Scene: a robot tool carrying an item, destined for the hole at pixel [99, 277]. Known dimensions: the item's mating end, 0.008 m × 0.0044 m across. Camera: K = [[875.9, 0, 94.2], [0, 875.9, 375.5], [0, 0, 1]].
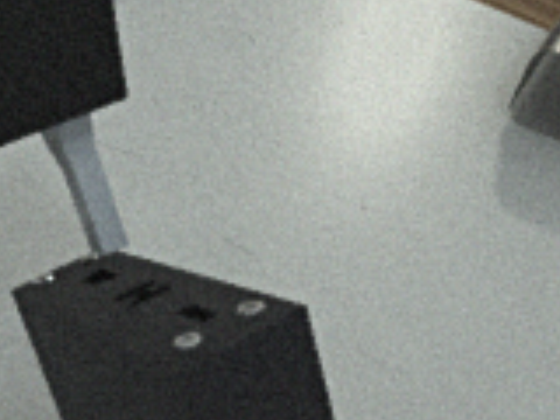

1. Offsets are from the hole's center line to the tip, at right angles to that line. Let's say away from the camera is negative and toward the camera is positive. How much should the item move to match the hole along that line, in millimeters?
-7.8 mm
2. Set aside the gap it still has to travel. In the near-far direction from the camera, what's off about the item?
It's too near the camera.
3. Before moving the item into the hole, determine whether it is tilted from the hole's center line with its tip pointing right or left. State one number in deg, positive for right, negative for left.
1
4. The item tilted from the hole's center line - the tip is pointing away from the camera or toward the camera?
toward
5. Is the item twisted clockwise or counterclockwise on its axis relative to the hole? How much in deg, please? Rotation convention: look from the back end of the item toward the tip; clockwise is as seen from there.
Unclear from this view: somewhere between 22° clockwise and 13° counterclockwise. I'd look again from closer, or from another side.
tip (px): (109, 250)
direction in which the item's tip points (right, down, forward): [0.34, 0.90, 0.28]
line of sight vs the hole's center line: 72°
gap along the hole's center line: 6.4 mm
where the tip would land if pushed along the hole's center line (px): (121, 284)
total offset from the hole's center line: 8.5 mm
